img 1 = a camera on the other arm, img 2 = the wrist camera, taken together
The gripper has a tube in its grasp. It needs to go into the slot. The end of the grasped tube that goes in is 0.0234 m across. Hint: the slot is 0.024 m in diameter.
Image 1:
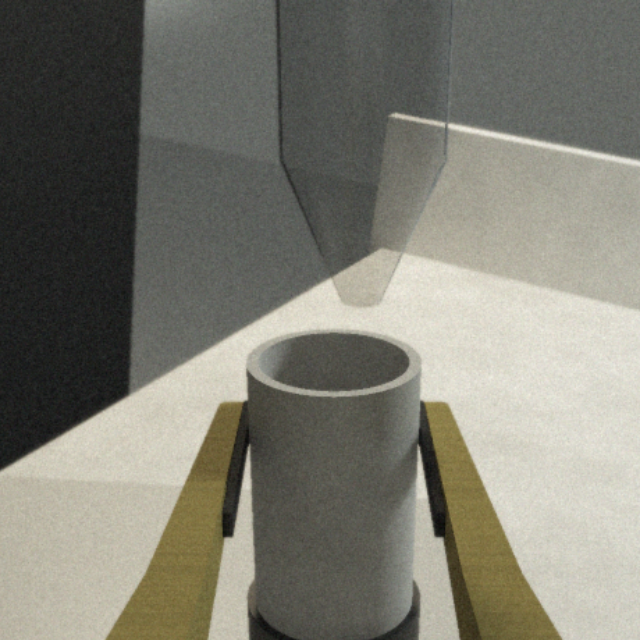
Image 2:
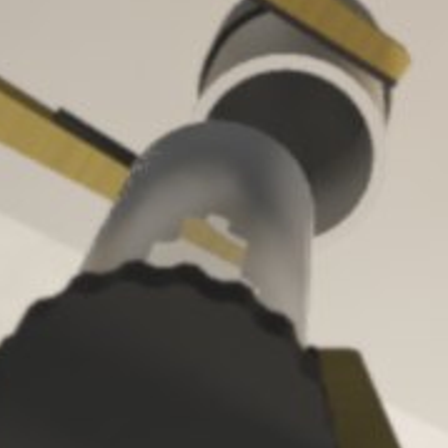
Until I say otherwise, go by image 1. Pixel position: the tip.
[361, 301]

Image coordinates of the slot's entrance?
[333, 360]

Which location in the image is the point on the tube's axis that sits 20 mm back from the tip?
[362, 165]

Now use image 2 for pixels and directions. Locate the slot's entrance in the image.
[284, 156]

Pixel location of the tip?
[227, 178]

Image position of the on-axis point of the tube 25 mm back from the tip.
[213, 225]

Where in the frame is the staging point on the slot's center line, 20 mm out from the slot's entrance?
[279, 190]

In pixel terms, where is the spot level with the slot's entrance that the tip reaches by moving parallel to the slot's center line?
[232, 158]

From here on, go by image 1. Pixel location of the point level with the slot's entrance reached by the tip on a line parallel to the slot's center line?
[360, 374]

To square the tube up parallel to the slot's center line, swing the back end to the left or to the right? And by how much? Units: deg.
0 degrees

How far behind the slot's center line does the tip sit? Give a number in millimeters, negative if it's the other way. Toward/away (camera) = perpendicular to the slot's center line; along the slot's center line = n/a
-5.8

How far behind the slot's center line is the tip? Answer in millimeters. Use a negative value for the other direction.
-5.8

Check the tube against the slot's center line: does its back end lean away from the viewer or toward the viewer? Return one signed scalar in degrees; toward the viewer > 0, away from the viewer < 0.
0

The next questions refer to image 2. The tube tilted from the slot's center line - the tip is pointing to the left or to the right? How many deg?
0 degrees
